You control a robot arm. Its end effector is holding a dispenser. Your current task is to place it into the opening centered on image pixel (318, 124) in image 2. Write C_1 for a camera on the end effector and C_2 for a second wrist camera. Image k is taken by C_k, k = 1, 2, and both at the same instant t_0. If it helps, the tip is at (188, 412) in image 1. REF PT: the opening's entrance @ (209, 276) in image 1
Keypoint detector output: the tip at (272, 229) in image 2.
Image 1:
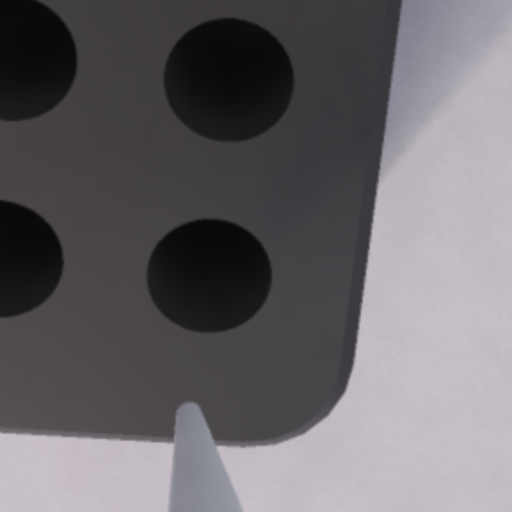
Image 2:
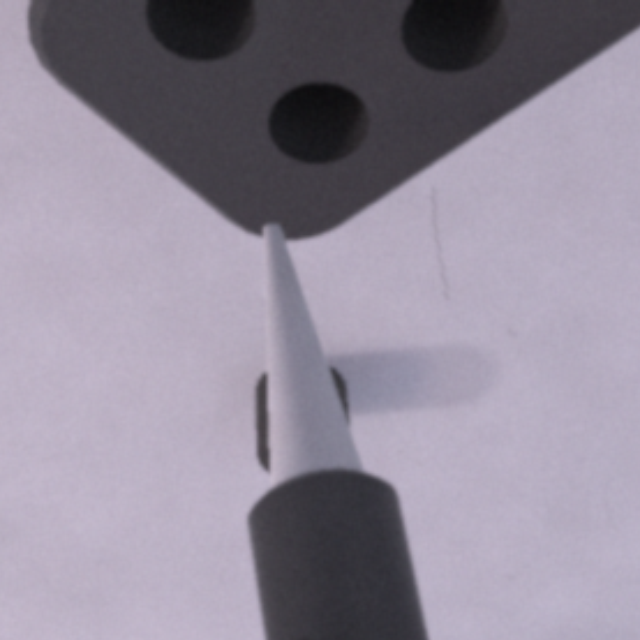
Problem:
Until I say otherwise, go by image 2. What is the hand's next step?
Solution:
Tilt the dispenser's tail end 6° left and 7° to the near side, pivoting on its tip. Move the dispenser 6.1 mm right and 4.4 mm to the near side. Then slide it straight in.
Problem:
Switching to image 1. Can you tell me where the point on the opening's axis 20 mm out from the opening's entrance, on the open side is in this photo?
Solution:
(193, 377)
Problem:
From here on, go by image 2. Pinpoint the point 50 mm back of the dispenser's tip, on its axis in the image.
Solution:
(343, 623)
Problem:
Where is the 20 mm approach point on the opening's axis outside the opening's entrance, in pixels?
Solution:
(327, 244)
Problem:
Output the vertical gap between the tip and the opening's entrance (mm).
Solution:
12.5 mm
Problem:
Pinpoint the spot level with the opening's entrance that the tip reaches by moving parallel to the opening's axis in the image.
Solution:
(268, 156)
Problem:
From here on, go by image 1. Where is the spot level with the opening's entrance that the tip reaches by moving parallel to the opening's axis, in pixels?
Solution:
(199, 347)
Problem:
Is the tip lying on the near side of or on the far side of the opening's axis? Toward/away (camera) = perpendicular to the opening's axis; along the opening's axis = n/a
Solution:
Far side
